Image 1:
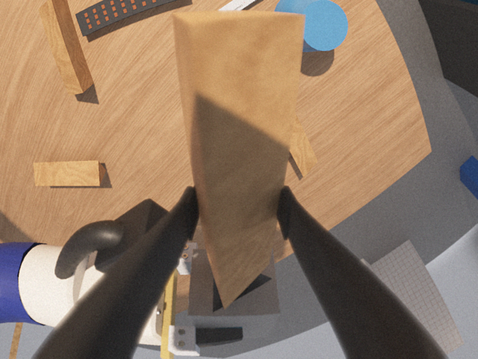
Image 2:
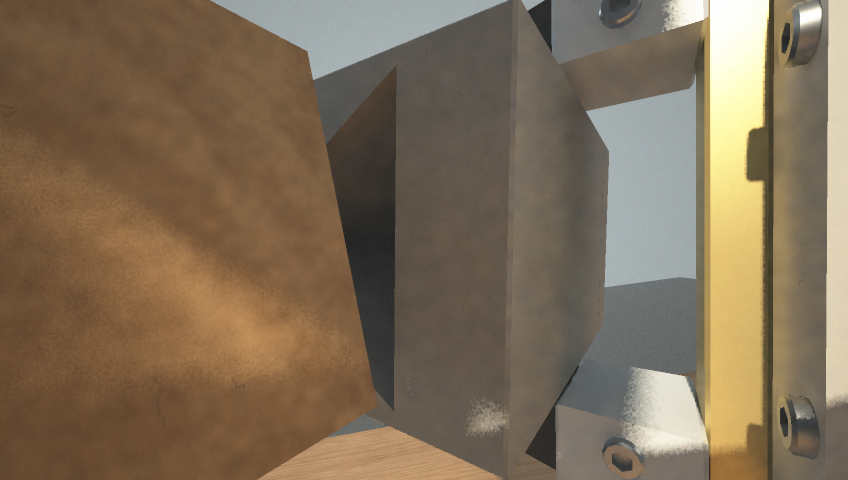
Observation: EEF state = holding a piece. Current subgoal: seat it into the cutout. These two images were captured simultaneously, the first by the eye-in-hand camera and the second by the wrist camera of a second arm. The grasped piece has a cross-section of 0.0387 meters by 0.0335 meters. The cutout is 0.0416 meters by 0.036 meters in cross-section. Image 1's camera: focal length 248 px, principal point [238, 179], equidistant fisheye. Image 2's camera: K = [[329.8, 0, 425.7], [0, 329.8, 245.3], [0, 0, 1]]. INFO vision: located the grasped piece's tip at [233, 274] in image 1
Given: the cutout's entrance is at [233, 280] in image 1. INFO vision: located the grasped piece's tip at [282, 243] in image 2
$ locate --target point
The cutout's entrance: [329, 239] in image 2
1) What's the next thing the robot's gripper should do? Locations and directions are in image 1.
Twist the piece 16 deg clockwise, as seen from its tail end. Then slide it straight in.
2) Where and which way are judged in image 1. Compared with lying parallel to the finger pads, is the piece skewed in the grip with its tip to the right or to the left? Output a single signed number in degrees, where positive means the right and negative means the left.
0
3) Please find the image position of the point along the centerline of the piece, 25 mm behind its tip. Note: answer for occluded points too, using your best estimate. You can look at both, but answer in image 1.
[232, 253]
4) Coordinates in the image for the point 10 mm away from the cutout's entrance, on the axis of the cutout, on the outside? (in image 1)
[232, 273]
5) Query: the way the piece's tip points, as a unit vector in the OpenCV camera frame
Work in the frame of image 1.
[0.00, 0.74, 0.68]
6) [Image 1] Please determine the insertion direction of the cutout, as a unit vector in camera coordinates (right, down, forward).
[0.00, 0.74, 0.68]
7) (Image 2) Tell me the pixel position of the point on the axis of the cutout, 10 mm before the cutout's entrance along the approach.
[259, 240]
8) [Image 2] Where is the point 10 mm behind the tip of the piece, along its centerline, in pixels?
[188, 245]
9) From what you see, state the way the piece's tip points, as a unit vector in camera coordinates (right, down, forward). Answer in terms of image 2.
[0.57, -0.03, 0.82]
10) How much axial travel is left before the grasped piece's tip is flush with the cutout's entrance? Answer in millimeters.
7.0 mm
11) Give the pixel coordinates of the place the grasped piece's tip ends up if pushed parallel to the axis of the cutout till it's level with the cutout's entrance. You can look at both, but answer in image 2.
[328, 242]
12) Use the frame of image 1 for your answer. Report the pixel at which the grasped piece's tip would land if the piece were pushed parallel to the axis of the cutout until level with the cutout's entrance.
[233, 279]
